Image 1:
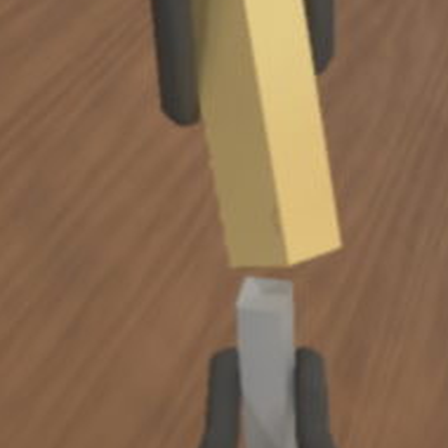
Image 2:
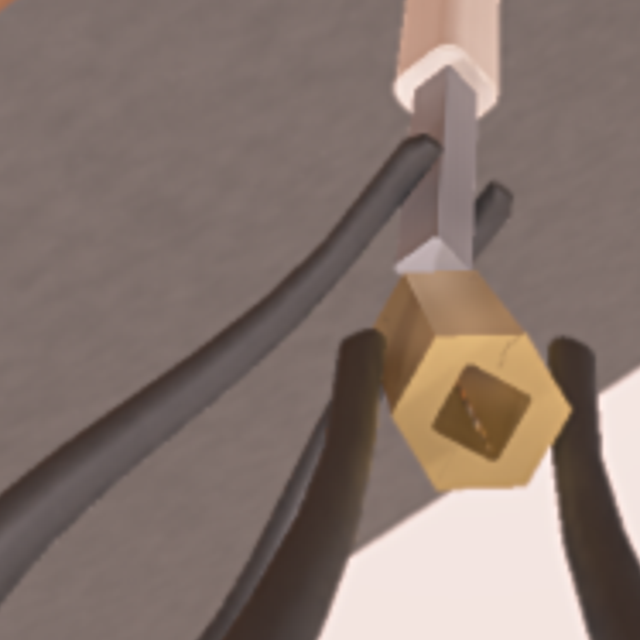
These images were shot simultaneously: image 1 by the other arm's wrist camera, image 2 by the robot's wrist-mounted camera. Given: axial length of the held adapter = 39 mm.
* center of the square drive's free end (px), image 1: (264, 294)
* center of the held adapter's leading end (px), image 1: (283, 251)
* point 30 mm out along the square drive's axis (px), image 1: (255, 93)
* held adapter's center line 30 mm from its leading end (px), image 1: (242, 10)
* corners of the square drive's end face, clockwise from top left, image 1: (245, 276), (293, 281), (283, 312), (235, 307)
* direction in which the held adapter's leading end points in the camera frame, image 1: [0.17, 0.96, 0.24]
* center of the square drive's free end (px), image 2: (433, 270)
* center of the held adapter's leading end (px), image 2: (440, 333)
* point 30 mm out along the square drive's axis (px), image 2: (421, 431)
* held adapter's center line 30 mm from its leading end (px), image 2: (470, 392)
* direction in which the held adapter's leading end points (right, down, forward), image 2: [-0.10, -0.10, 0.99]
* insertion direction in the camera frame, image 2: [0.02, -0.48, 0.88]
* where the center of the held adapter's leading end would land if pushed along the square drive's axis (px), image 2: (442, 293)
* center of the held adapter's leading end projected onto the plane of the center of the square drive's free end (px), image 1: (284, 302)
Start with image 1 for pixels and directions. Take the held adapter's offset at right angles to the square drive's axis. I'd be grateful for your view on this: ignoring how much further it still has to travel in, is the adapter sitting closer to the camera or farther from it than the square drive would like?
closer
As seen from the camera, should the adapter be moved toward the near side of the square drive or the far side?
far
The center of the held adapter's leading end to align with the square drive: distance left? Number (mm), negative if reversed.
2.6
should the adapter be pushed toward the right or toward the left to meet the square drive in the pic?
toward the left
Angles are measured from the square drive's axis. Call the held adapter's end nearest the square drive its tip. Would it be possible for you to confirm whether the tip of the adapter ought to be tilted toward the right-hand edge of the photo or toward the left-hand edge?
It ought to be tilted toward the left-hand edge.
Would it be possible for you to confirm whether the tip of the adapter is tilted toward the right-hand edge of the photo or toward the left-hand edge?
It is tilted toward the right-hand edge.
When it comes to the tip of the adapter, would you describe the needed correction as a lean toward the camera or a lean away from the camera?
Away
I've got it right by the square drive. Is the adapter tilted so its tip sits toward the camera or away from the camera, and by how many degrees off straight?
Tip toward the camera, 23°
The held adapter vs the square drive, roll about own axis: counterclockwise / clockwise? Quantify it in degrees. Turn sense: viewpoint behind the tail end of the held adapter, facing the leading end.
counterclockwise, 19 degrees
